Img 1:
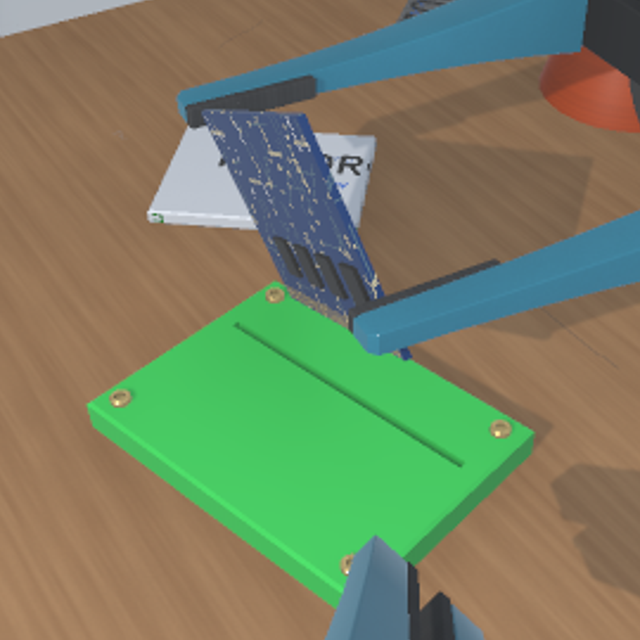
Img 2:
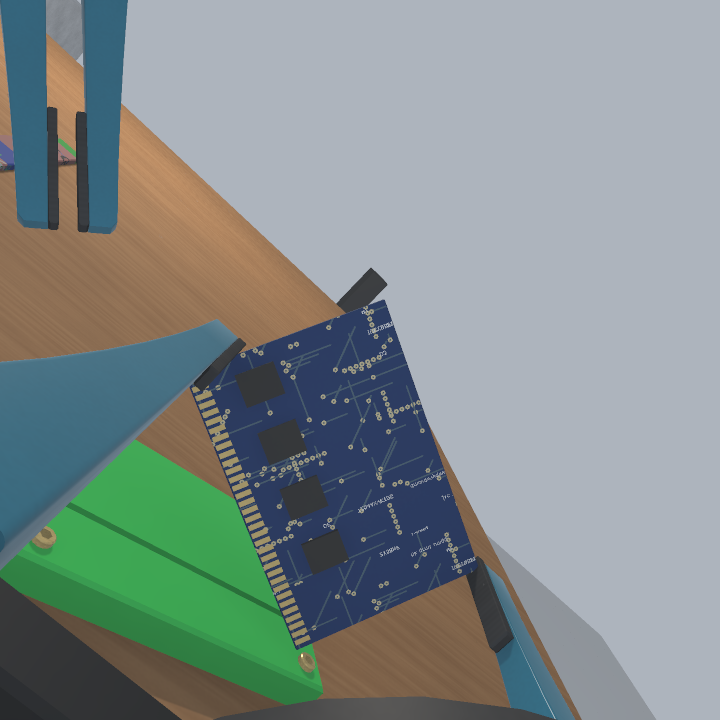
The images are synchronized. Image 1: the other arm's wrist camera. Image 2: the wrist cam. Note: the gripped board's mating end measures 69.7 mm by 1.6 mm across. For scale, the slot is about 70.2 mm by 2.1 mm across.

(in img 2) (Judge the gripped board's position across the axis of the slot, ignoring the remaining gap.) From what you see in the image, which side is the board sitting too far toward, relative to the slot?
The right
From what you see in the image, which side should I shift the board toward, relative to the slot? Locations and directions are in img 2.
The left
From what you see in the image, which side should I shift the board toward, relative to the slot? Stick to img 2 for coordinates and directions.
The left
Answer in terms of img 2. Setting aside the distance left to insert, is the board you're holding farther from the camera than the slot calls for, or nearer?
Nearer
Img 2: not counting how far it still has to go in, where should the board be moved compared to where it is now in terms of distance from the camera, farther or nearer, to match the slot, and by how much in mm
farther, 1.2 mm
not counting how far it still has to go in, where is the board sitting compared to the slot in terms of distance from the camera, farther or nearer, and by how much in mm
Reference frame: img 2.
nearer, 1.2 mm
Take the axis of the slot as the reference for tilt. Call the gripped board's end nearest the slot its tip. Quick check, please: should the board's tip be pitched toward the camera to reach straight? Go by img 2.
No
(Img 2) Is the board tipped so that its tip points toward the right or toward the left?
Its tip points toward the left.
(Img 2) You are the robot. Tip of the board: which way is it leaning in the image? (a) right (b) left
b
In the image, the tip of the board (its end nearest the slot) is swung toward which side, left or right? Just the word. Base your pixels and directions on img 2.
left
